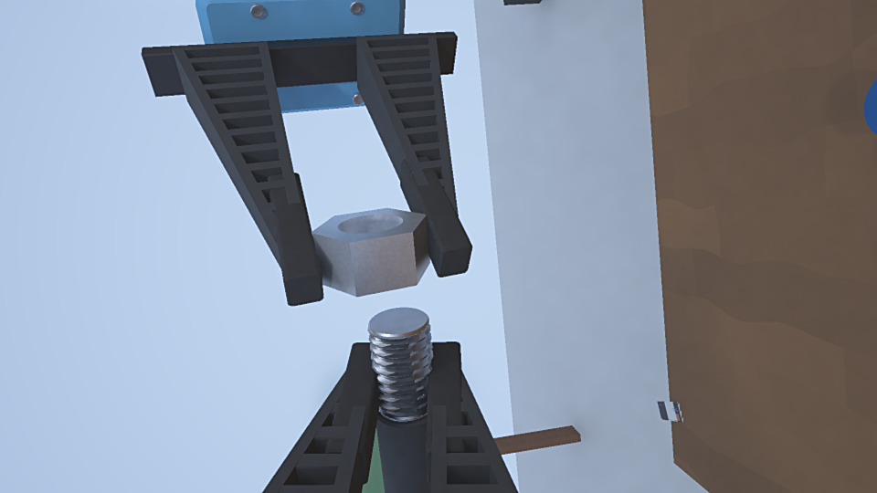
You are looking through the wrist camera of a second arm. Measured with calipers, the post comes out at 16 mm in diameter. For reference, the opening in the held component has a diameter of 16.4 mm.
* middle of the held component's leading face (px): (376, 273)
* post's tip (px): (398, 320)
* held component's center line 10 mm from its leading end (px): (372, 236)
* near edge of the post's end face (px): (400, 333)
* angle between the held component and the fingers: 60.8°
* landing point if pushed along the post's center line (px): (380, 307)
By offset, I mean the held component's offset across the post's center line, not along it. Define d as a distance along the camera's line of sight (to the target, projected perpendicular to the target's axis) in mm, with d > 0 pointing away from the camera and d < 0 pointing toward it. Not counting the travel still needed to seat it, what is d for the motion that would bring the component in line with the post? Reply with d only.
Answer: -8.7
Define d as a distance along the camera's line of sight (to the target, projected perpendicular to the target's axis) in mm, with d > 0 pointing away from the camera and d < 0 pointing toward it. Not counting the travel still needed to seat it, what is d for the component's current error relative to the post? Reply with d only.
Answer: 8.7
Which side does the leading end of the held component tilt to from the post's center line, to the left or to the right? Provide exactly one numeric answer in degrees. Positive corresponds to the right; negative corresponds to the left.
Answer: 0.0
